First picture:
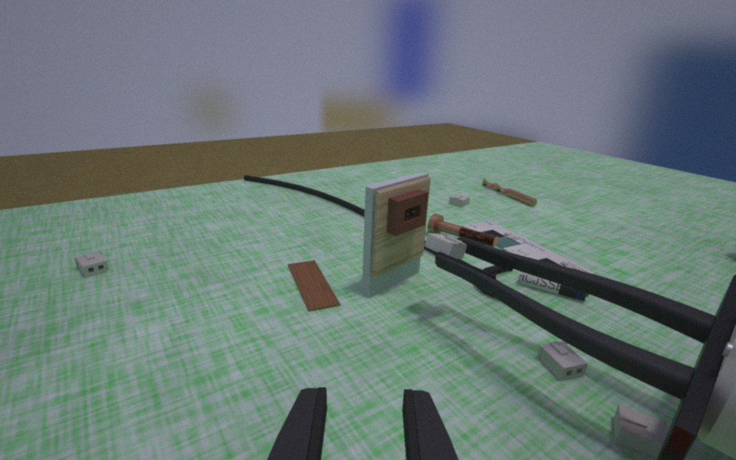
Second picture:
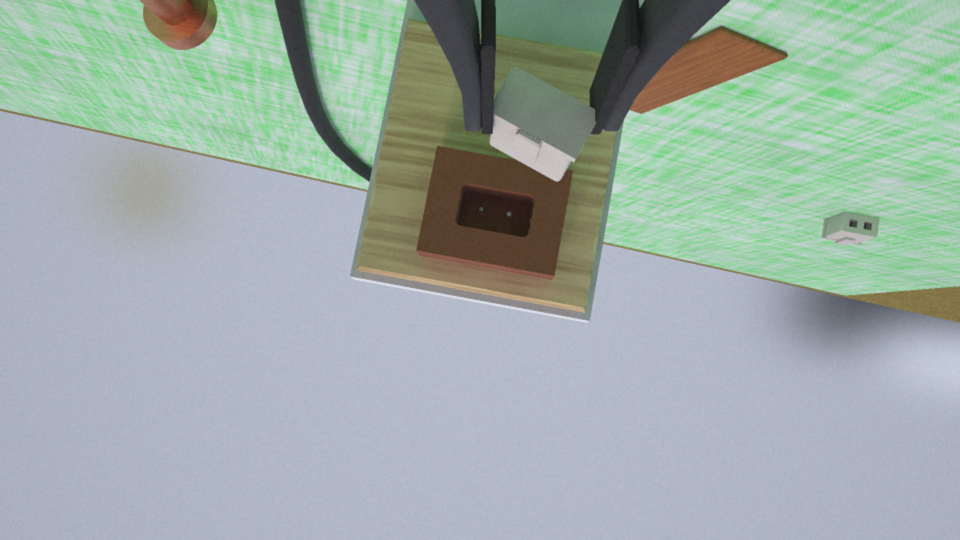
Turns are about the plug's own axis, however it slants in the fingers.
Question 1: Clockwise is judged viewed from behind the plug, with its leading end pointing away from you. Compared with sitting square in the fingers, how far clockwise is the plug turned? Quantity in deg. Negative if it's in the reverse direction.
29
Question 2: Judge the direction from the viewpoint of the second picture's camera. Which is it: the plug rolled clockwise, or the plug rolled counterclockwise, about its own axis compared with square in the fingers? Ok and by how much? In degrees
Clockwise, 29 deg
